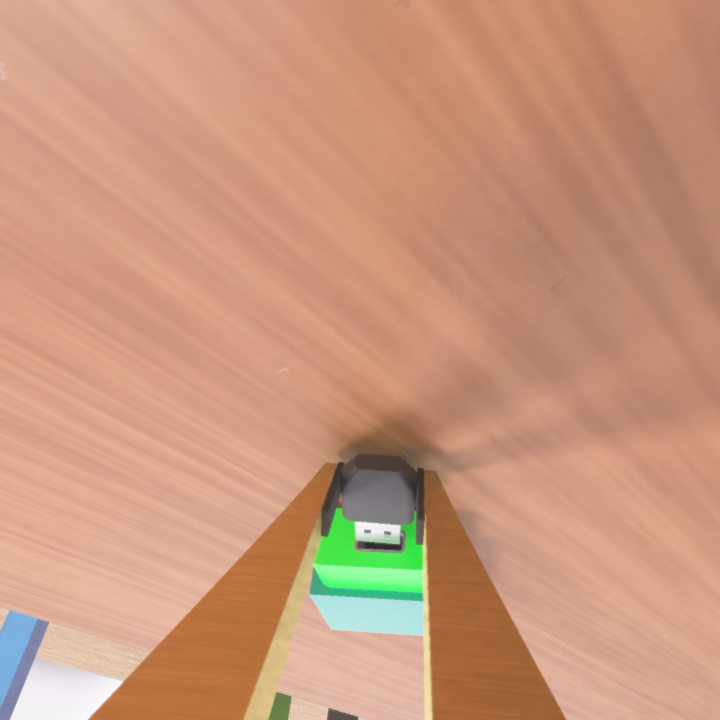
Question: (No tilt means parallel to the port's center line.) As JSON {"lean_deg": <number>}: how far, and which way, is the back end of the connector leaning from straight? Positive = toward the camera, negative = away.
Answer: {"lean_deg": -3.8}

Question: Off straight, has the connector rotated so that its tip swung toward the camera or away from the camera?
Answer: Toward the camera

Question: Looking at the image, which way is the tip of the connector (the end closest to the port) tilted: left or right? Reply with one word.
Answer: left

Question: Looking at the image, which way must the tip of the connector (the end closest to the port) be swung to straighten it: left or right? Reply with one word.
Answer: right

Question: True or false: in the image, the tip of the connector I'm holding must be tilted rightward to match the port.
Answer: True
